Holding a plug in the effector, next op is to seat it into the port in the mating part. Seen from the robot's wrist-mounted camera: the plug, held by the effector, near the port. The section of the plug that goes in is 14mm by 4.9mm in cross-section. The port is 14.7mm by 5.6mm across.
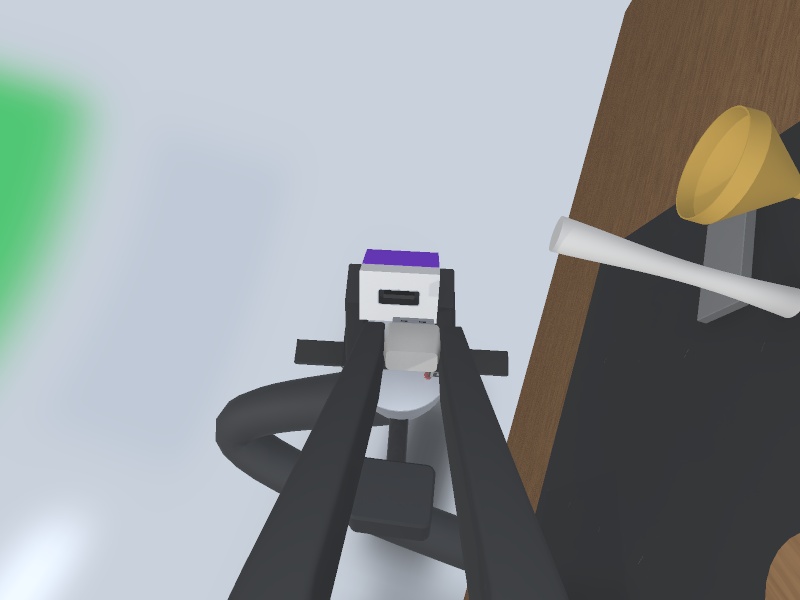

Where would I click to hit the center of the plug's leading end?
[413, 324]

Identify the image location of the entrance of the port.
[398, 297]

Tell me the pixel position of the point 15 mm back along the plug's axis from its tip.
[412, 346]

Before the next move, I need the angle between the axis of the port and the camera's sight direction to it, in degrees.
25

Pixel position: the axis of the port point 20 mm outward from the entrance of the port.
[395, 323]

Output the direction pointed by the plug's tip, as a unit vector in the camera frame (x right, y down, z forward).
[0.05, -0.42, 0.91]

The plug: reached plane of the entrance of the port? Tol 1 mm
no

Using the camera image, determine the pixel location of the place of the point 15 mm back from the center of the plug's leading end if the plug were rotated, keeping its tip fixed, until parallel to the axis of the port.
[412, 346]

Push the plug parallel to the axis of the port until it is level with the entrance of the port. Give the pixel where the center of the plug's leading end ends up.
[413, 307]

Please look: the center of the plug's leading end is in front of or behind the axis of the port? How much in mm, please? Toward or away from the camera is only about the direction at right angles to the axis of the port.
3.3 mm behind

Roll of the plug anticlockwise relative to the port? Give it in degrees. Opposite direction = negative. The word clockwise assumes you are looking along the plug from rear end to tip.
0

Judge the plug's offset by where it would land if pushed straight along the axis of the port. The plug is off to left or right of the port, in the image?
Right

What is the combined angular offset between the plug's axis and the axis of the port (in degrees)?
0
